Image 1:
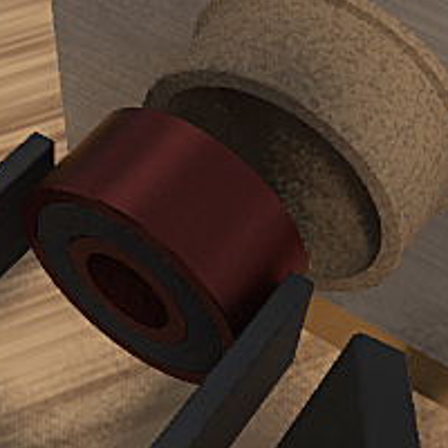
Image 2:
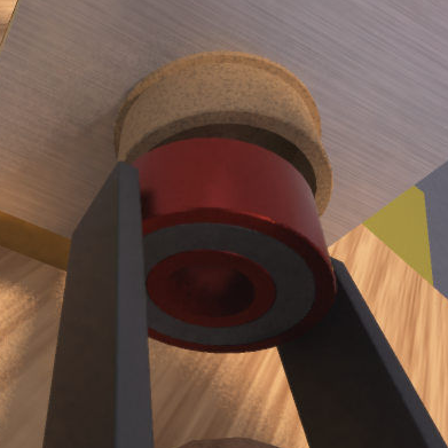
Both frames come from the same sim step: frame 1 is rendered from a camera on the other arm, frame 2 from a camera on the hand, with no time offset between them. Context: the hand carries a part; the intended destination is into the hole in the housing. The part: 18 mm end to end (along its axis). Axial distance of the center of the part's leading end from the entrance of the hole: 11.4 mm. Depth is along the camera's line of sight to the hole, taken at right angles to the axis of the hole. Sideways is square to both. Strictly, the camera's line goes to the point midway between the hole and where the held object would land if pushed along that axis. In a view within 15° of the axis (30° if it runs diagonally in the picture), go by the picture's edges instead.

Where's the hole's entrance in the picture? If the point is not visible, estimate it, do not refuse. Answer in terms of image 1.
[265, 188]

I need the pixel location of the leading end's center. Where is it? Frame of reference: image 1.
[198, 211]

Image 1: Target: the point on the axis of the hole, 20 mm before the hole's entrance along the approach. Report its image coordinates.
[199, 274]

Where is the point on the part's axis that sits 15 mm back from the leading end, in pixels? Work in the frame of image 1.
[140, 276]

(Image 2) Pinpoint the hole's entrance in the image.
[219, 196]

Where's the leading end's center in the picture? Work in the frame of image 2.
[208, 217]

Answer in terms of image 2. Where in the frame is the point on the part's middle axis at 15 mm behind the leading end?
[209, 276]

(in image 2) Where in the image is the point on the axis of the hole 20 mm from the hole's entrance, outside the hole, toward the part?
[227, 267]

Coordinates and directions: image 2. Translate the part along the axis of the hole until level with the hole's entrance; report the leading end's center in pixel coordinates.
[204, 180]

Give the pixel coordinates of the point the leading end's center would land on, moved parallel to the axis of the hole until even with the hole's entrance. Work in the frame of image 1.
[236, 163]

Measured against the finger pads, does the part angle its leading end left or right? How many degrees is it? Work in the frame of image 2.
Right, 3.3 degrees

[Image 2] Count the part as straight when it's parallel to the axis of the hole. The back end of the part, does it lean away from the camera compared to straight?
No

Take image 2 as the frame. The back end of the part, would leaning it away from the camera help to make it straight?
Yes

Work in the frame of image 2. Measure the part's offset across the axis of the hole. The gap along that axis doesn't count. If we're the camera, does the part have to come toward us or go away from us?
away from us

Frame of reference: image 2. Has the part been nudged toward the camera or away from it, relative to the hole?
Toward it

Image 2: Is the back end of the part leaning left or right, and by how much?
Left, 3.0°

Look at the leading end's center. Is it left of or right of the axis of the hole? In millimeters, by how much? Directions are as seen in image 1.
Left, 6.3 mm
